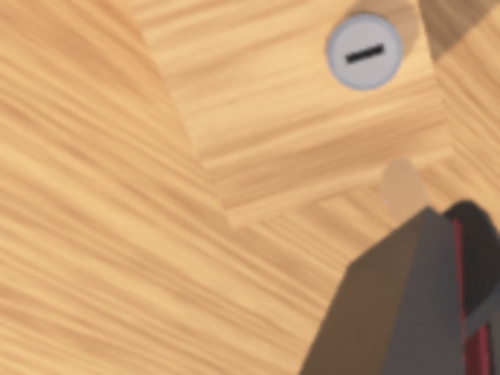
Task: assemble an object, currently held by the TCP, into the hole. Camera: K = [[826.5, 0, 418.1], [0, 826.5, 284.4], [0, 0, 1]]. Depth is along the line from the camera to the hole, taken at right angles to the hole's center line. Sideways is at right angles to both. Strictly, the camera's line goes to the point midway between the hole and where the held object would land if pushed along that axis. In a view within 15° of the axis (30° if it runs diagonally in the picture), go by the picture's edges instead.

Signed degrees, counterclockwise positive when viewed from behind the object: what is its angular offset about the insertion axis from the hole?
+32

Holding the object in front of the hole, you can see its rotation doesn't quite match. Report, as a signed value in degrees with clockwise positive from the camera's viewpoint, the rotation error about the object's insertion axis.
-32 degrees

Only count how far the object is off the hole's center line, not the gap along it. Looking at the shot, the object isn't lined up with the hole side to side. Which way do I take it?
Right

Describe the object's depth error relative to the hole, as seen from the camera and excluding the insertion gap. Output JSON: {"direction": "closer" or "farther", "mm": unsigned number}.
{"direction": "farther", "mm": 5}

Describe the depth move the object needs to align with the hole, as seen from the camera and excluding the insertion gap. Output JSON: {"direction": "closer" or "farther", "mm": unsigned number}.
{"direction": "closer", "mm": 5}
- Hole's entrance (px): [365, 54]
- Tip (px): [390, 168]
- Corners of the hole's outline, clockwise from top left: [344, 55], [383, 43], [385, 52], [347, 65]
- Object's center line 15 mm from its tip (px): [405, 207]
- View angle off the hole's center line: 21 degrees
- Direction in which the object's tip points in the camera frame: [-0.21, -0.56, 0.80]
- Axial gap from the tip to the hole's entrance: 45 mm
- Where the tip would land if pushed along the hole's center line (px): [355, 81]
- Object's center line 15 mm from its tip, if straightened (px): [405, 207]
